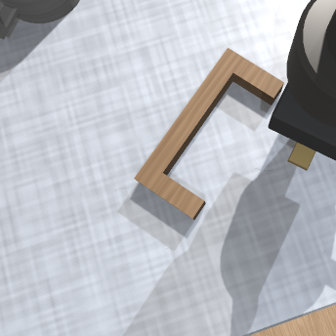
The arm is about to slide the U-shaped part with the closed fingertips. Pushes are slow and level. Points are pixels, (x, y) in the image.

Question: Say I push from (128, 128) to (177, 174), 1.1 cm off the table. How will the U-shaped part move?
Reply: It slides, and turns counterclockwise by about 20° (seen from above).
